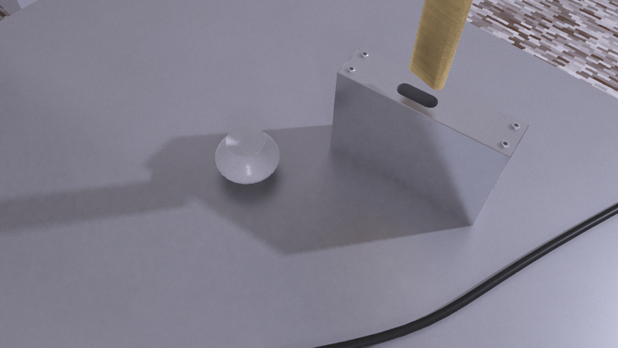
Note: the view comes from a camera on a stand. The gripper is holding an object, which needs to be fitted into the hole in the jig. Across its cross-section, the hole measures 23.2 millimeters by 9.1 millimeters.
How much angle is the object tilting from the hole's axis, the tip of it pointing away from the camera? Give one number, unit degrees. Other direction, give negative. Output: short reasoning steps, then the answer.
If it were straight, the object would be seen about 46° from end-on
It's seen about 43° from end-on
Its upper end leans 46 - 43 = 3° toward the camera, so its tip points away from the camera
So: 3
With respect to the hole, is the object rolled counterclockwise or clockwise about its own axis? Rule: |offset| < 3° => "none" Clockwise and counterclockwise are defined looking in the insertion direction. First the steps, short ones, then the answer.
Across its tip, its midline runs from (411, 63) to (442, 88)
Matched to the hole, that would run from (407, 66) to (445, 84)
So it's rolled about 17° clockwise
So: clockwise
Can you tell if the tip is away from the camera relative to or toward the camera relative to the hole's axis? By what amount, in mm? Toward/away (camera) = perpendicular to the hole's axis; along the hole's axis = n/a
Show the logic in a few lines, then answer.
Tip at (426, 75), hole at (417, 95)
Gap along the axis ≈ 12.8 mm
Pushed straight in, it lands at (421, 93)
Its miss has a component of 3.3 px away from the camera
Scale that way ≈ 1.39 px/mm
Offset = 3.3 / 1.39 = 2.4 mm
So: away, 2.4 mm
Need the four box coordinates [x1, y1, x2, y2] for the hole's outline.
[396, 83, 437, 107]
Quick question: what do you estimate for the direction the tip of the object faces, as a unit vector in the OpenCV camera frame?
[0.00, 0.52, 0.85]
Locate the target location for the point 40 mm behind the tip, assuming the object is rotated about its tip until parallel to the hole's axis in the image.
(444, 11)
